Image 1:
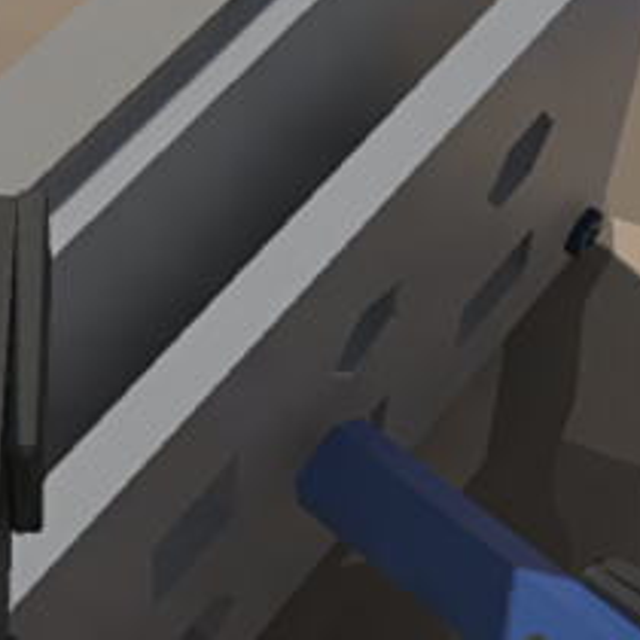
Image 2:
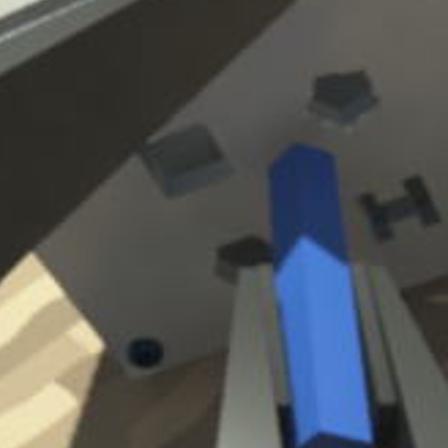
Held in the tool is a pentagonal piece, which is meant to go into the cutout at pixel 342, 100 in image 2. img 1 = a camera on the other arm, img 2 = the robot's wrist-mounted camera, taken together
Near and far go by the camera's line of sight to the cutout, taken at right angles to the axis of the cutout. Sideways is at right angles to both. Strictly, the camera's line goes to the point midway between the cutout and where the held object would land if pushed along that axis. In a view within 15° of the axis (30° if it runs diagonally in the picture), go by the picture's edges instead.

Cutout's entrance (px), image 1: (369, 333)
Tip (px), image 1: (325, 458)
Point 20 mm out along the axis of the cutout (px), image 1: (563, 466)
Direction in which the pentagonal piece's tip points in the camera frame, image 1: [-0.73, -0.49, 0.47]
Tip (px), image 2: (303, 168)
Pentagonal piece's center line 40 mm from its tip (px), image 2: (324, 392)
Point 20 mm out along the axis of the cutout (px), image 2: (362, 192)
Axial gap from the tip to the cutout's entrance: 2.3 mm
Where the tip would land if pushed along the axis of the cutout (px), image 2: (301, 158)
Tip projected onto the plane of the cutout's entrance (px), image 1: (303, 443)

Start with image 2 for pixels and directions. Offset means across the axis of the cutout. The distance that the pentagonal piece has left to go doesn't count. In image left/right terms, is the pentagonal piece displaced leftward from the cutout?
Yes

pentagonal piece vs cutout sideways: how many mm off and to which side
7.1 mm, left

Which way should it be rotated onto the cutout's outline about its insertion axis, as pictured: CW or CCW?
CCW

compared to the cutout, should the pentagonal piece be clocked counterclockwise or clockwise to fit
counterclockwise

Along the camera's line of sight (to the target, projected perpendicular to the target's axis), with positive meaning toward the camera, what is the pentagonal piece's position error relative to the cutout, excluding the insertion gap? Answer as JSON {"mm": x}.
{"mm": -8.9}

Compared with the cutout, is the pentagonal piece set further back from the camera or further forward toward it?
Further back
